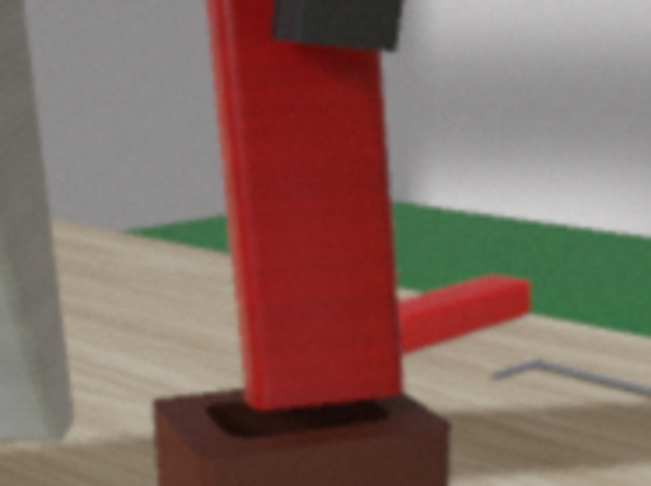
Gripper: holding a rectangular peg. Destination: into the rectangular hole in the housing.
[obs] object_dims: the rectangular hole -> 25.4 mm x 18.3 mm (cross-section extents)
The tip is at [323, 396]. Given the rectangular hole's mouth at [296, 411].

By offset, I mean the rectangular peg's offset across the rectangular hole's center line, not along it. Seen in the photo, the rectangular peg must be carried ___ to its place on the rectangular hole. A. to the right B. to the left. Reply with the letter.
B

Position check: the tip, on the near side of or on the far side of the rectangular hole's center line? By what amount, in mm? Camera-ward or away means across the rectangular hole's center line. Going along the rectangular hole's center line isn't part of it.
1.3 mm to the far side

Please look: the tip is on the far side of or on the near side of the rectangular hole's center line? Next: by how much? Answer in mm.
1.3 mm to the far side

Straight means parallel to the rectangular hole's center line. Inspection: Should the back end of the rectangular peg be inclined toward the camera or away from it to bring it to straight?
The back end should be inclined 11° toward the camera.

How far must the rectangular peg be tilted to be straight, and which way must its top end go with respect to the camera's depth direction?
11 degrees, top end toward the camera

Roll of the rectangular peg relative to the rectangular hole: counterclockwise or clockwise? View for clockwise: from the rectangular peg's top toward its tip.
Clockwise

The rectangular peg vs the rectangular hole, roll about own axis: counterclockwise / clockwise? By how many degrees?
9° clockwise

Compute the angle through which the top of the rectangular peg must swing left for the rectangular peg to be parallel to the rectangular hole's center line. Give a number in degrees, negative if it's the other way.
-4

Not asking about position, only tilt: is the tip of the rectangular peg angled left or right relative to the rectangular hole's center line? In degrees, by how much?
4° right
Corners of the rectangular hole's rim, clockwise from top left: [197, 405], [353, 386], [399, 418], [232, 441]
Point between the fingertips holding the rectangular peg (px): [295, 42]
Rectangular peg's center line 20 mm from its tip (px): [312, 259]
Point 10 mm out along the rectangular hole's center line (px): [295, 346]
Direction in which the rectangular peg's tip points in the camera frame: [0.08, 0.97, 0.23]
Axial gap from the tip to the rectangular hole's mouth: 1.9 mm
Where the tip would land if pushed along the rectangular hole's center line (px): [323, 408]
